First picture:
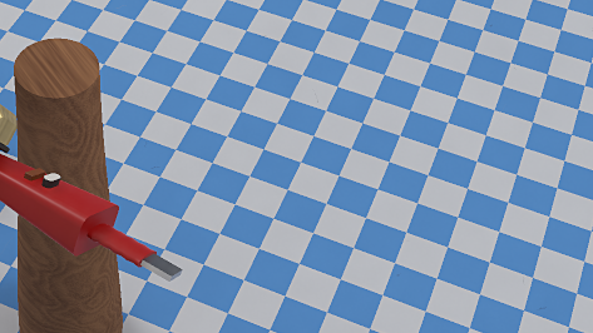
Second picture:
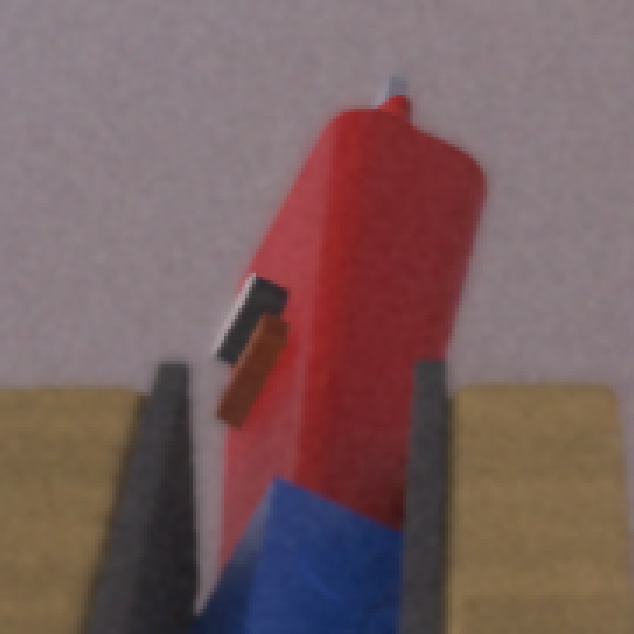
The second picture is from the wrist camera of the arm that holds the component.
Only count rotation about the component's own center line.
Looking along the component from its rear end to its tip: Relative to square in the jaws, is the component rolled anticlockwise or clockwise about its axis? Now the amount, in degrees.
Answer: 28° clockwise

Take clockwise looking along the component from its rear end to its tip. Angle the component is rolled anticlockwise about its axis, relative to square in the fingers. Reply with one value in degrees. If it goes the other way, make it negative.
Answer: -28

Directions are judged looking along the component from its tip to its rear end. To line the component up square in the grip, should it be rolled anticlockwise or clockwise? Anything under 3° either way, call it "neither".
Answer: clockwise
